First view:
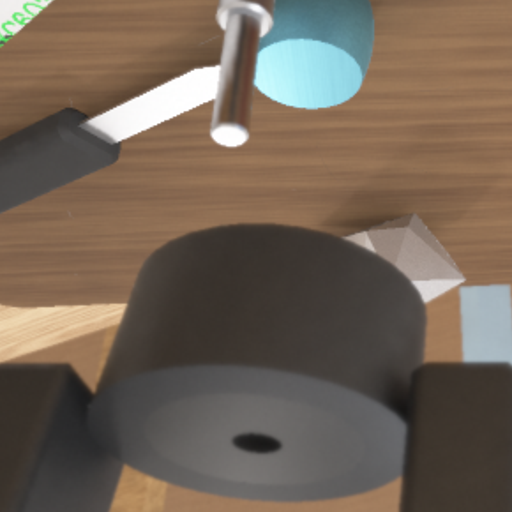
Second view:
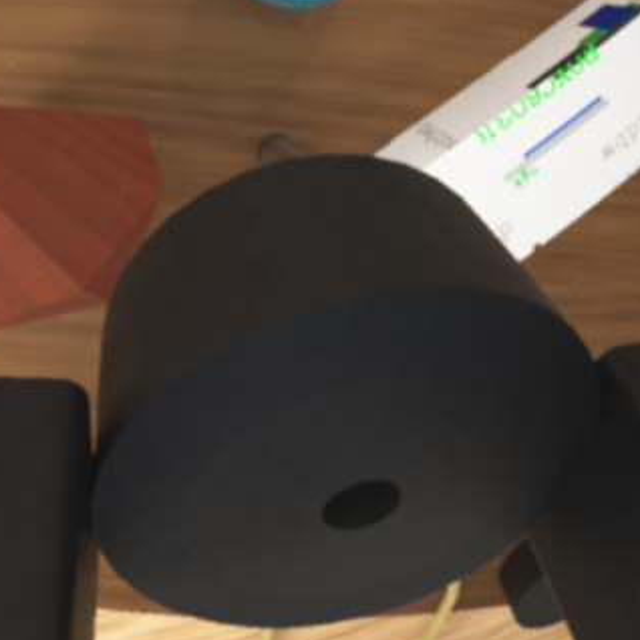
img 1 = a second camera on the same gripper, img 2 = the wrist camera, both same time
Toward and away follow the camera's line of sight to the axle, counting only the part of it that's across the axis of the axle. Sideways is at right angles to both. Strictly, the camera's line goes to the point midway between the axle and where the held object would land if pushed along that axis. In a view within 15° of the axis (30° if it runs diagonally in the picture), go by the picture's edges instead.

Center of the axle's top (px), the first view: (229, 136)
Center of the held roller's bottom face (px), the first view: (286, 306)
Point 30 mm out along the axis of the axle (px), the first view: (204, 319)
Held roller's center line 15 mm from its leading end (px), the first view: (265, 405)
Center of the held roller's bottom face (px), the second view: (309, 342)
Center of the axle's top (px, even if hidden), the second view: (342, 276)
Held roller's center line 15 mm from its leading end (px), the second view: (347, 457)
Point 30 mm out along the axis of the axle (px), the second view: (402, 398)
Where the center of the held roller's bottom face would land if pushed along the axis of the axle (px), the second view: (277, 242)
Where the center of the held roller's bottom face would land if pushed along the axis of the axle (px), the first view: (298, 150)
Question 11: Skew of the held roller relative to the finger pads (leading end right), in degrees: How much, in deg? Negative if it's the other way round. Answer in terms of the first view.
0
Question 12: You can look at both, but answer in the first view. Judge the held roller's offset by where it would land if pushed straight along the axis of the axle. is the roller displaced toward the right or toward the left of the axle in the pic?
toward the right
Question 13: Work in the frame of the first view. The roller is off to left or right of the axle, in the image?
Right
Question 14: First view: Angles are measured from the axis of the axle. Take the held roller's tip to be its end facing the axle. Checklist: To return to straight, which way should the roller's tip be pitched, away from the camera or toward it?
The tip should be pitched 8° toward the camera.
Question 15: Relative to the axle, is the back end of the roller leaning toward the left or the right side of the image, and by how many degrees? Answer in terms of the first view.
Toward the left side, 7 degrees
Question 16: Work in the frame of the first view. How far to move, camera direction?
2 mm toward the camera.
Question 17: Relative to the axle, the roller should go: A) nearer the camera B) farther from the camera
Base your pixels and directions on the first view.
A
